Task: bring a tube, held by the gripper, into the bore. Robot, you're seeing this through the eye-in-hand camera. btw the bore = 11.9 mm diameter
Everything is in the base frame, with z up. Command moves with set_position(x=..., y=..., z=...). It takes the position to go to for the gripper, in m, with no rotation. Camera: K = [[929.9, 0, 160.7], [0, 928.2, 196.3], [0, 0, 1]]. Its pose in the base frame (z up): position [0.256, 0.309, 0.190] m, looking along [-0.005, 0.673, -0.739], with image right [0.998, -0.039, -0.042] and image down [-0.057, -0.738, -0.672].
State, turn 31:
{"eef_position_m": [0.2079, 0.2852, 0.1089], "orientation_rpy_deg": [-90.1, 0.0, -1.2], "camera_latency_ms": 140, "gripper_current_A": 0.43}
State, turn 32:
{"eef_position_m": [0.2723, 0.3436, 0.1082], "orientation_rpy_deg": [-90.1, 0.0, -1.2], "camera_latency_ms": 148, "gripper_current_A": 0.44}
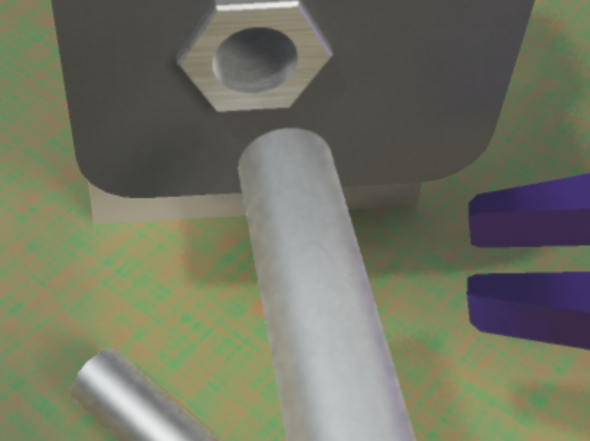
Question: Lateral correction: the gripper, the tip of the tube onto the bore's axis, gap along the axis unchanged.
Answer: set_position(x=0.2708, y=0.3436, z=0.1082)
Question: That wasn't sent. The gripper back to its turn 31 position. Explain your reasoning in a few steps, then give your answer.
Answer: Now at [0.2723, 0.3436, 0.1082]
Move by [-0.0644, -0.0584, 0.0007]
x: 0.2723 - 0.0644 = 0.2079
y: 0.3436 - 0.0584 = 0.2852
z: 0.1082 + 0.0007 = 0.1089
So: set_position(x=0.2079, y=0.2852, z=0.1089)
